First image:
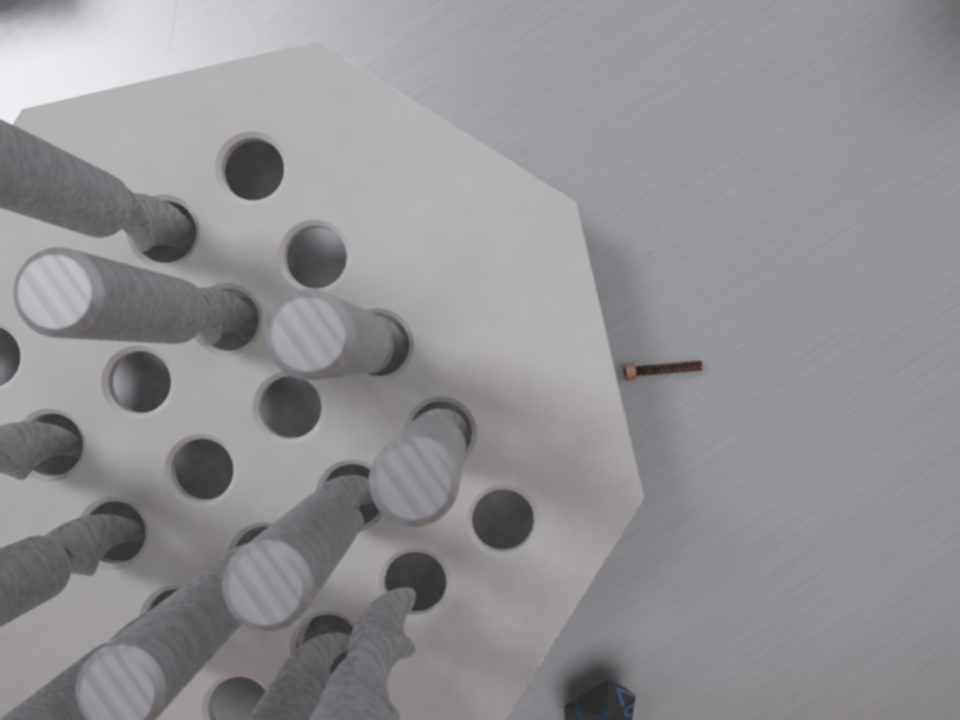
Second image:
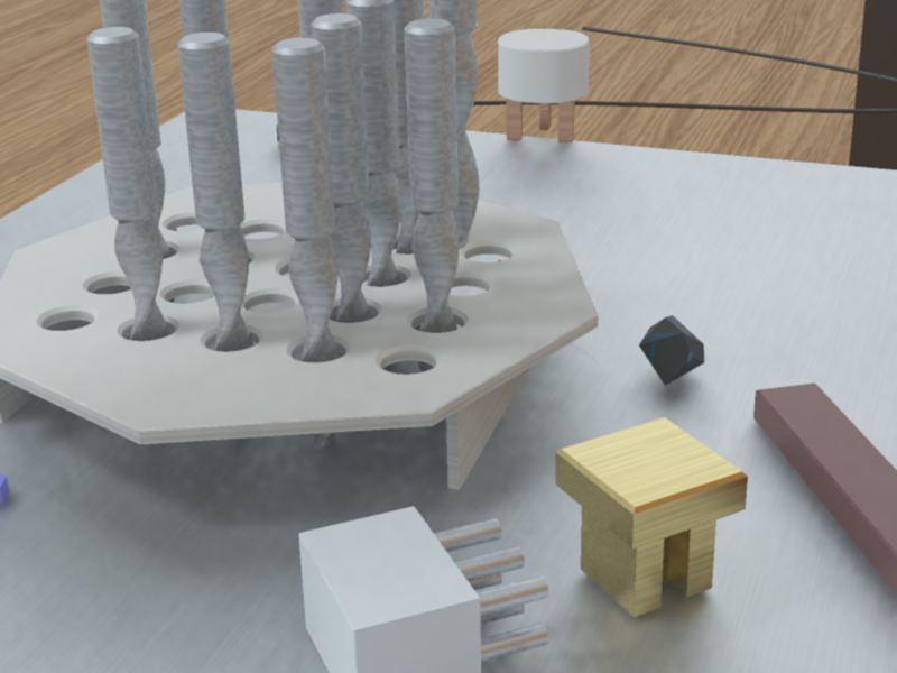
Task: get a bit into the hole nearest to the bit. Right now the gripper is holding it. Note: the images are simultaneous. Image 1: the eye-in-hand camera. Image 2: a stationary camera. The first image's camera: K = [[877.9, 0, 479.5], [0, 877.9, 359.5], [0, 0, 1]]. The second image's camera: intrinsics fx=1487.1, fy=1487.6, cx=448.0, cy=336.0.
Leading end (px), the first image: [393, 611]
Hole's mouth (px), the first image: [414, 584]
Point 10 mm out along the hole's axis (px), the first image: [411, 596]
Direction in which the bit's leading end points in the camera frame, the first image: [0.00, 0.00, 1.00]
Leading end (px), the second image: [458, 241]
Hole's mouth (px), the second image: [464, 283]
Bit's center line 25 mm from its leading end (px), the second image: [456, 157]
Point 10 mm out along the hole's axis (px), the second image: [463, 251]
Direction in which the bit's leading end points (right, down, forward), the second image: [0.02, 0.90, 0.44]
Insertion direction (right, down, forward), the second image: [0.02, 0.90, 0.44]
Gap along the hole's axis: 14.7 mm
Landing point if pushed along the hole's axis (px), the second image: [459, 289]
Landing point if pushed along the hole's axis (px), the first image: [400, 592]
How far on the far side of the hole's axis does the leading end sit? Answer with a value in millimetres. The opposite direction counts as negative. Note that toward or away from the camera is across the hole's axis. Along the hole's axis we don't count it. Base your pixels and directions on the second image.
-3.6
